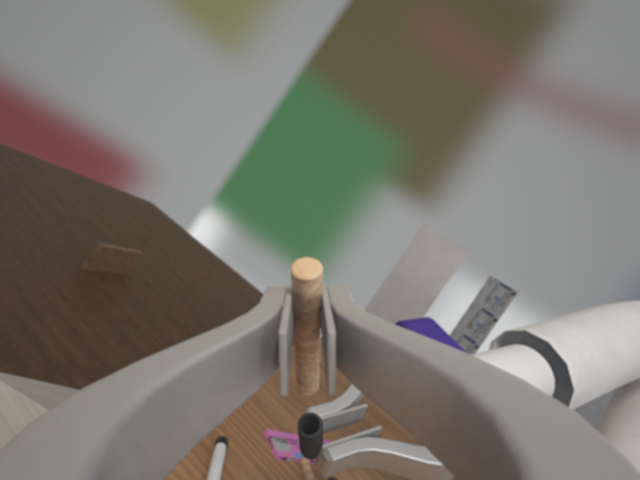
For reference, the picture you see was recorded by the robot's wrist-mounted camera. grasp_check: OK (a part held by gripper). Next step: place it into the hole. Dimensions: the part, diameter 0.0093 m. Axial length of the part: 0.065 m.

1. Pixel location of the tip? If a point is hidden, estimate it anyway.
[307, 385]

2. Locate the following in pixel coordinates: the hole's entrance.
[310, 424]

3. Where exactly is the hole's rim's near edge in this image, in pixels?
[310, 434]

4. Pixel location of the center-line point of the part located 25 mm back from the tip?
[307, 348]

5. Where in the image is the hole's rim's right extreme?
[319, 423]

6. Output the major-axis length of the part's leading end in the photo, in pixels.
20 px

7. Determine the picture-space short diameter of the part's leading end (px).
19 px

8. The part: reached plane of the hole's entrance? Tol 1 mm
No

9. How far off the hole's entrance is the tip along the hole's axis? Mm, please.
50 mm

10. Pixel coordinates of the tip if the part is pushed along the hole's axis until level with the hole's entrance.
[311, 444]

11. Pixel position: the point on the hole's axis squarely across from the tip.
[305, 364]

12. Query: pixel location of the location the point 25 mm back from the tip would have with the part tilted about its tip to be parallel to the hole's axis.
[304, 345]

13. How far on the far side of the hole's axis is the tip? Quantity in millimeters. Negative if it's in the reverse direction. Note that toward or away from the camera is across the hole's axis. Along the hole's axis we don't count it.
-10

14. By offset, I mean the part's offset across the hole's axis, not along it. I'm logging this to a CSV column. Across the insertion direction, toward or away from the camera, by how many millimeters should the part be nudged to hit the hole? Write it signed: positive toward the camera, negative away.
-10

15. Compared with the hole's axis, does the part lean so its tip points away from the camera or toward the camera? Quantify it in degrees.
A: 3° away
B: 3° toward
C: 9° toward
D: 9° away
A

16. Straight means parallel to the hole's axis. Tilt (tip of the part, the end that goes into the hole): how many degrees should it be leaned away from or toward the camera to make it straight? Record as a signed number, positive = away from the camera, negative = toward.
-3°

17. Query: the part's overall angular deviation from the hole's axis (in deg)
4°
